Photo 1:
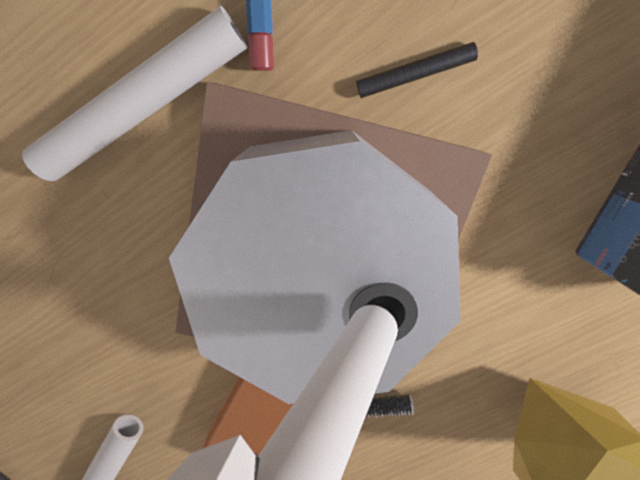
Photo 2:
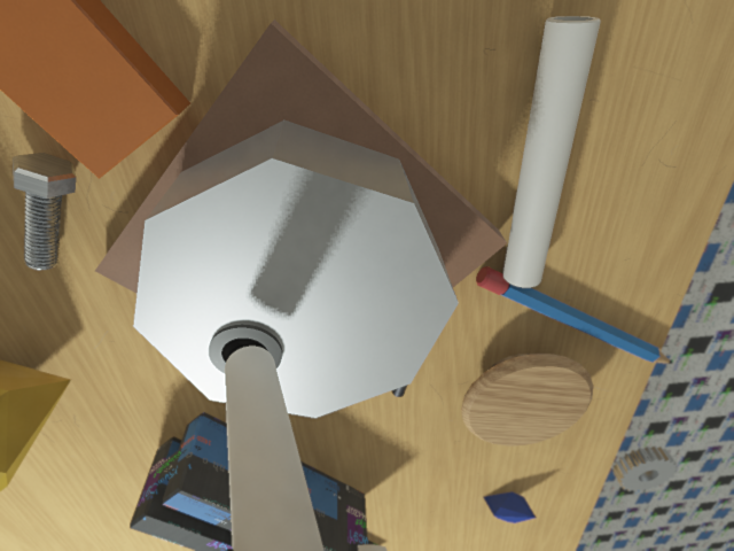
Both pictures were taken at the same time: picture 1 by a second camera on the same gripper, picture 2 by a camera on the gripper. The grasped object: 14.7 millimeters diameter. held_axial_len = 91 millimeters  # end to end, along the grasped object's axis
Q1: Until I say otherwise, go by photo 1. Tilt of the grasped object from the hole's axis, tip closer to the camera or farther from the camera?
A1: farther

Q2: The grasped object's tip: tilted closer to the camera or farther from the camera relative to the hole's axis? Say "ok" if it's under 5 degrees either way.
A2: farther

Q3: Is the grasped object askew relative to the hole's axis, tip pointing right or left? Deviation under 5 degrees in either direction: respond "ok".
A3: right

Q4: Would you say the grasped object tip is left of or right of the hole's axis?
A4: left

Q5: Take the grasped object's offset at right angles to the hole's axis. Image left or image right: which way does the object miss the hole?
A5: Image left

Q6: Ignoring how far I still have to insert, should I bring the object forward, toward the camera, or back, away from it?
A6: I should bring it back.

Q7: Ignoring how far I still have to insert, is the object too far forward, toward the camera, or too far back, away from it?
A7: It's too far forward.
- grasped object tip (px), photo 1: [373, 327]
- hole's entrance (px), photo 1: [383, 315]
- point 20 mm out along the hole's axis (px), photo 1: [394, 352]
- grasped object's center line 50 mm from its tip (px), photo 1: [313, 441]
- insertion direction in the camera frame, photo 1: [0.00, -0.36, 0.93]
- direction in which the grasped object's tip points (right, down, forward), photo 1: [0.36, -0.25, 0.90]
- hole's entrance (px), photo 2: [245, 355]
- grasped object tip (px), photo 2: [250, 368]
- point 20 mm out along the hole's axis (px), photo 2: [233, 406]
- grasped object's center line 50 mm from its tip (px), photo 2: [269, 492]
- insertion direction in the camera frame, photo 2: [-0.07, -0.56, 0.83]
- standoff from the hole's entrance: 9.1 mm
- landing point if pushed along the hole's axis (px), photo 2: [254, 347]
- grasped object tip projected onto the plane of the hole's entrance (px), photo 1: [370, 311]

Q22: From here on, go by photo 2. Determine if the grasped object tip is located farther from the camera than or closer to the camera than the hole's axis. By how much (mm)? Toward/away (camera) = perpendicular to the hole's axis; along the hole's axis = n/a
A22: closer, 4.1 mm

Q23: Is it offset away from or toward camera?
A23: Toward
